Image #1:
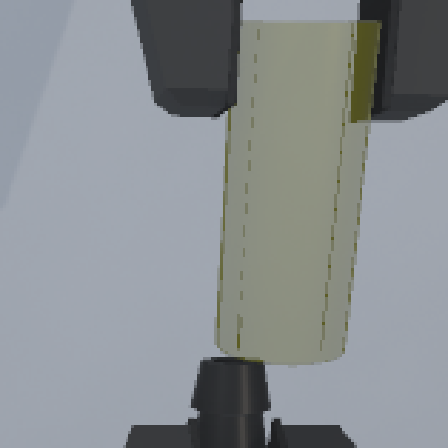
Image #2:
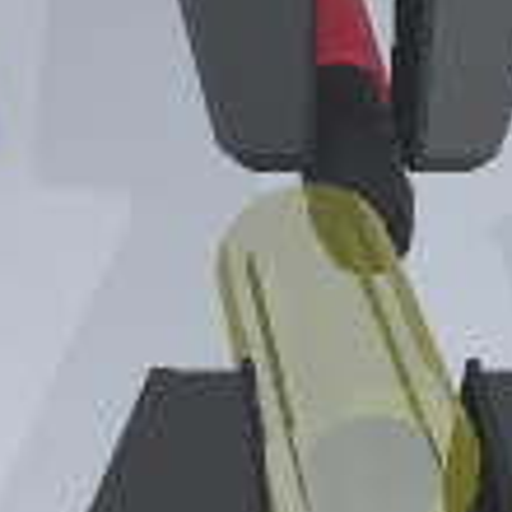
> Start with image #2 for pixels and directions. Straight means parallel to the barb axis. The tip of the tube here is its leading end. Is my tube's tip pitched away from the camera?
Yes.

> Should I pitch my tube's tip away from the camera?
No.

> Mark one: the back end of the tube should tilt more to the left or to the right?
left

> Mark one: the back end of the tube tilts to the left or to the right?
right

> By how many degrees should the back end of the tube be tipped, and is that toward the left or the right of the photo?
3°, toward the left.

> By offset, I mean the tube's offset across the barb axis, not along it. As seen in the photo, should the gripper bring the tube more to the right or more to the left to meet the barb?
It should bring it more to the right.

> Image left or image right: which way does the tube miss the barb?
Image left

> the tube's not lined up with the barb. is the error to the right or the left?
to the left
